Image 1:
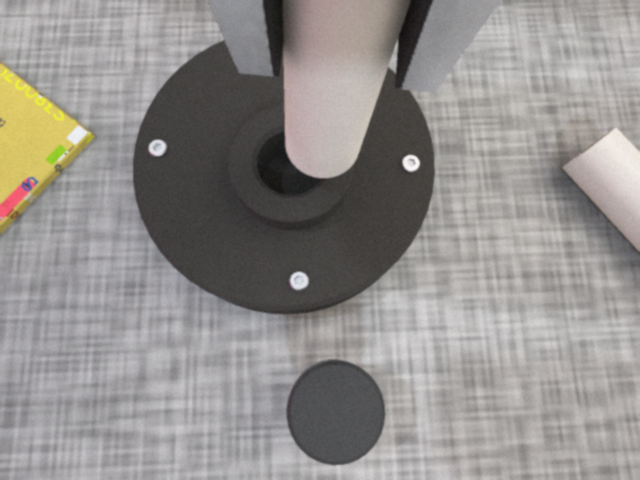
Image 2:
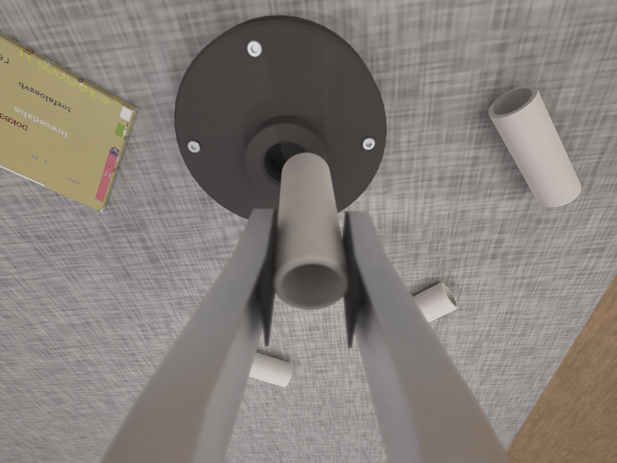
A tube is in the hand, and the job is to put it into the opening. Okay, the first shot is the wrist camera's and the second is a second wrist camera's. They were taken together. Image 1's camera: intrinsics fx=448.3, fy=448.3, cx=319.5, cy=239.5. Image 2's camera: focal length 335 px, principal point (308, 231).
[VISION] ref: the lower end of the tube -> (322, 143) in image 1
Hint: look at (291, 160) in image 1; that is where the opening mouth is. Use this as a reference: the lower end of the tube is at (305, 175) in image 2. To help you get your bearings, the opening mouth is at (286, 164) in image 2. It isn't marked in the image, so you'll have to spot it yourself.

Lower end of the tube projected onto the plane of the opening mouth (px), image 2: (306, 163)
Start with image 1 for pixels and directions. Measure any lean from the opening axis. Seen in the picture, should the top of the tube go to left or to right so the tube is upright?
left
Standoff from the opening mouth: 10.7 mm
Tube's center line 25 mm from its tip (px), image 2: (307, 210)
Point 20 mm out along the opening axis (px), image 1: (287, 125)
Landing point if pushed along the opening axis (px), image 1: (321, 160)
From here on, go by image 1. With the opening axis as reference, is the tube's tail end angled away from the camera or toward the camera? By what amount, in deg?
1.3° away
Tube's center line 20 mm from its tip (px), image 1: (329, 98)
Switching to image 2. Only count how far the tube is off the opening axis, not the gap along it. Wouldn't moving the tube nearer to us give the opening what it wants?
No
